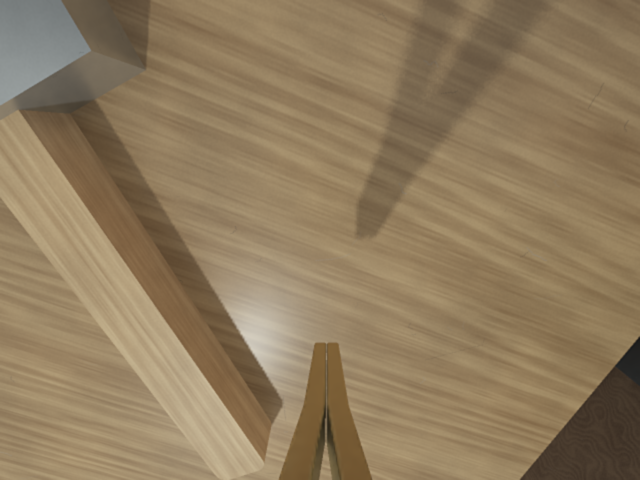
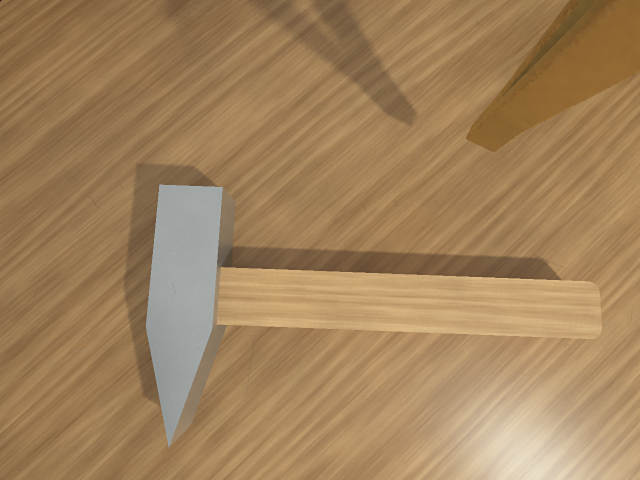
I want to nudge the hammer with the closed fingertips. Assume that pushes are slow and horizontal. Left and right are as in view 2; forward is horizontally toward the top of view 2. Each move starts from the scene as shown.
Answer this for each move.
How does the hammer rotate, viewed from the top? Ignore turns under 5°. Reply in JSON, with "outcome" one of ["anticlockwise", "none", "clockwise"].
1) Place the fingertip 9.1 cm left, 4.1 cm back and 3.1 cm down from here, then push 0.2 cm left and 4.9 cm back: {"outcome": "clockwise"}
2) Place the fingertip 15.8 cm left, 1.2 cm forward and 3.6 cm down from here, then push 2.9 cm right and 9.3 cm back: {"outcome": "none"}
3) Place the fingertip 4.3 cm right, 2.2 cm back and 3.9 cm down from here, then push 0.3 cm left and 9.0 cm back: {"outcome": "clockwise"}
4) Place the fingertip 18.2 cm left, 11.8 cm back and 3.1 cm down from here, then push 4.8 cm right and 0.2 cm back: {"outcome": "anticlockwise"}
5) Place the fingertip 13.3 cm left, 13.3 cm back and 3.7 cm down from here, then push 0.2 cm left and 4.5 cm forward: {"outcome": "clockwise"}
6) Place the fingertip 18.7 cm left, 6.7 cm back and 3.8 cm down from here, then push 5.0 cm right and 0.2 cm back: {"outcome": "none"}
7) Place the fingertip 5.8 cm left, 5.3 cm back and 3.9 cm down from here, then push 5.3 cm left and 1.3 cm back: {"outcome": "clockwise"}
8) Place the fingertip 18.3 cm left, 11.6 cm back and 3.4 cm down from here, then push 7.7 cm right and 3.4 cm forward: {"outcome": "anticlockwise"}
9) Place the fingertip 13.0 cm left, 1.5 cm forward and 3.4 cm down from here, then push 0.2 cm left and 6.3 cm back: {"outcome": "none"}
